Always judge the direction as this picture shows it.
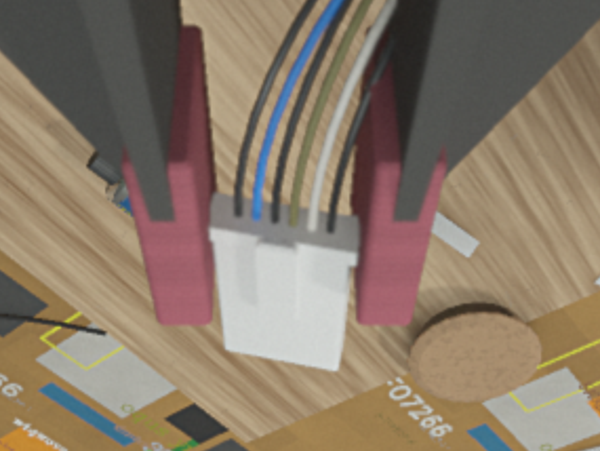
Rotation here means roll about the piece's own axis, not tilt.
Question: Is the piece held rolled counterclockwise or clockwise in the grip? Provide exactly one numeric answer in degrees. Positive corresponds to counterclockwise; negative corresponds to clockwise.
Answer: -13
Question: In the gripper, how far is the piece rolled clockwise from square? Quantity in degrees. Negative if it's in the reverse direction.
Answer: 13
